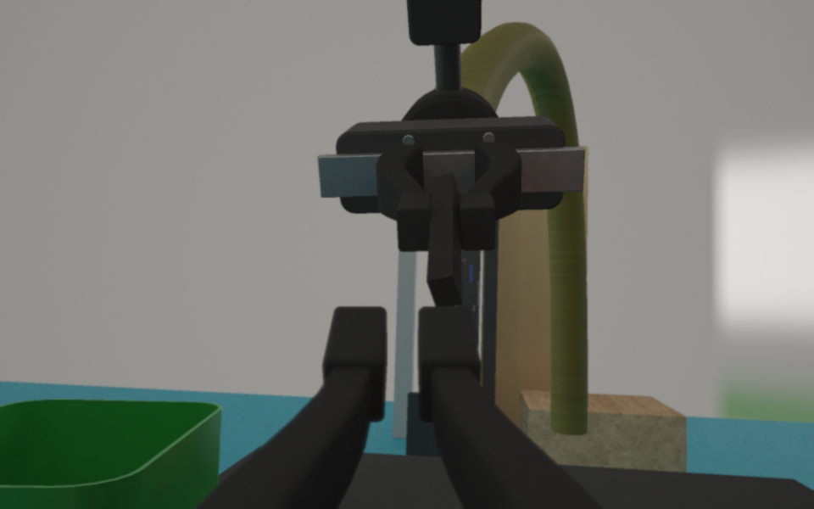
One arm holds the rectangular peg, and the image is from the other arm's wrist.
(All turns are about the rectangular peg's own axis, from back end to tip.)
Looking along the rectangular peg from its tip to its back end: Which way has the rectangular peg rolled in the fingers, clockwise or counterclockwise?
counterclockwise
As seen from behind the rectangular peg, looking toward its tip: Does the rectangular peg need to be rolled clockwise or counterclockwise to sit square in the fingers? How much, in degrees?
counterclockwise, 14°
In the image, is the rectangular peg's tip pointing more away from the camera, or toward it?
toward
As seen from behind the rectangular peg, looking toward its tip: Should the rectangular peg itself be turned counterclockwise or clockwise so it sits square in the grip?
counterclockwise
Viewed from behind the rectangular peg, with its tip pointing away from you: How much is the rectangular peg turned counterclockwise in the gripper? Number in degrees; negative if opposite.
-14
